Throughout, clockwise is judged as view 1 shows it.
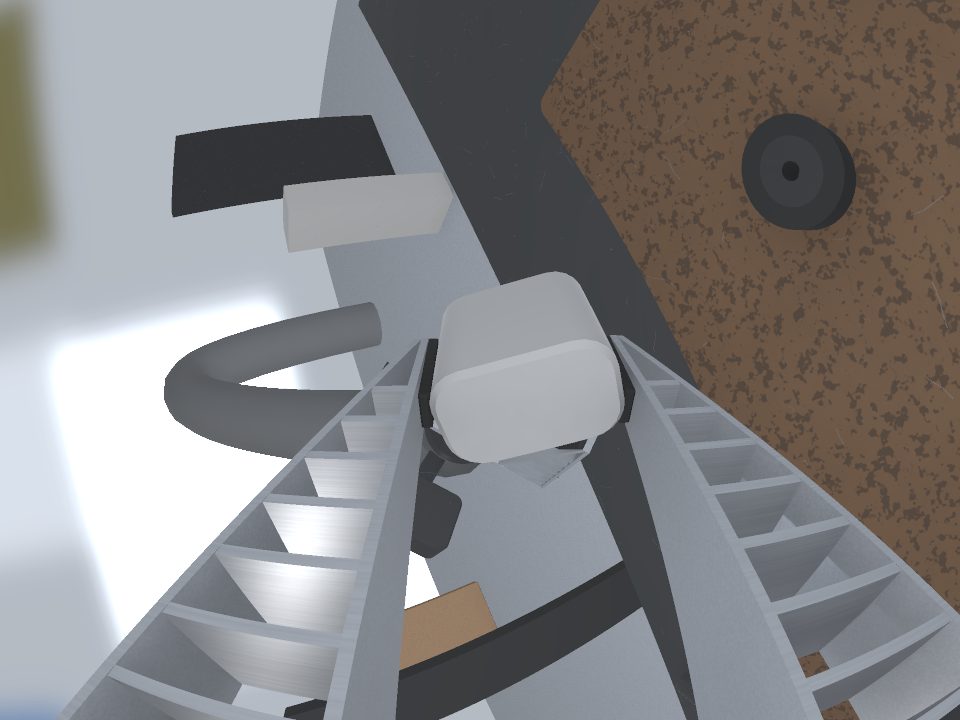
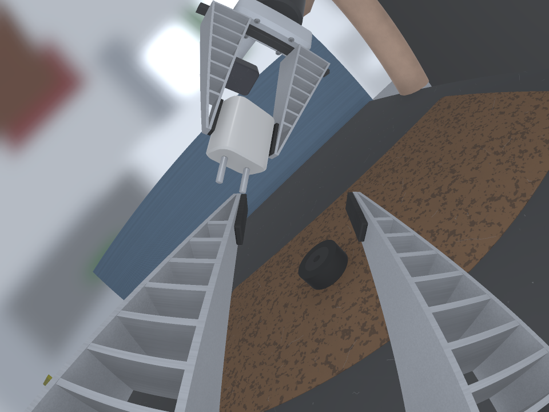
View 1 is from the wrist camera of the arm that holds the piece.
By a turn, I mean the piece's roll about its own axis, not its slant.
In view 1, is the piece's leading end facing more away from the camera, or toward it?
Away
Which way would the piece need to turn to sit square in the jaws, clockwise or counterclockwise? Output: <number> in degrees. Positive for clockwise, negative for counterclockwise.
+16
